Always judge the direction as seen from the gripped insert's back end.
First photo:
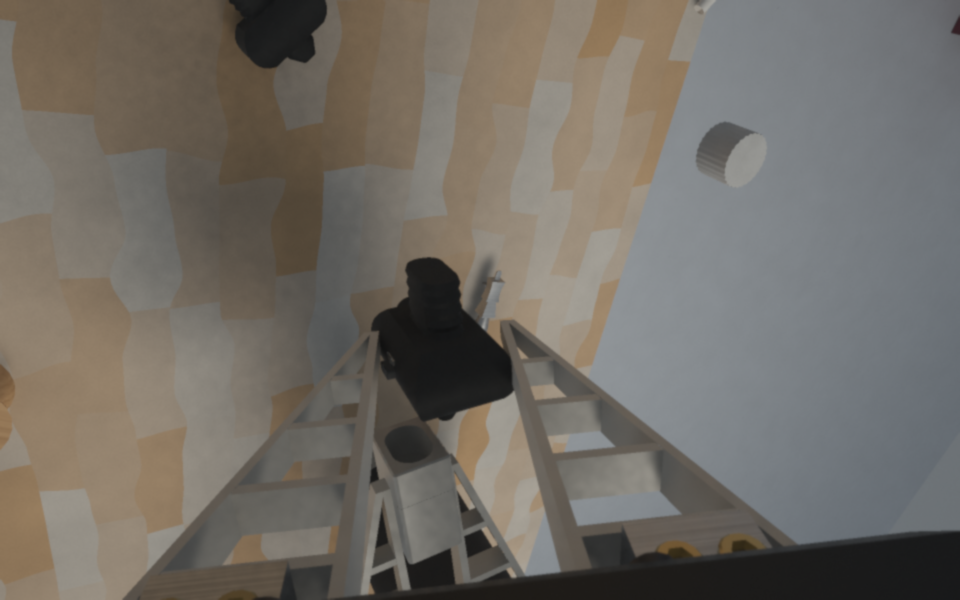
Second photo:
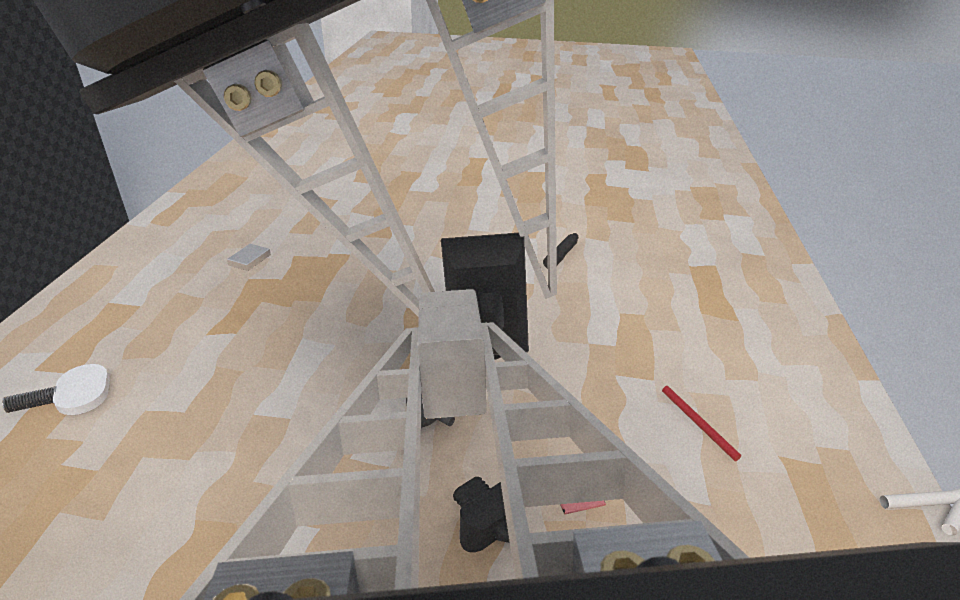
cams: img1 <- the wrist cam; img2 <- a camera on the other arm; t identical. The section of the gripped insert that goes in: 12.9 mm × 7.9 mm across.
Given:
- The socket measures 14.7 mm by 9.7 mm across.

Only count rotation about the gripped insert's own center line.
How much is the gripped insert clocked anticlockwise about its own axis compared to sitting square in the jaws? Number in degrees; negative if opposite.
+18
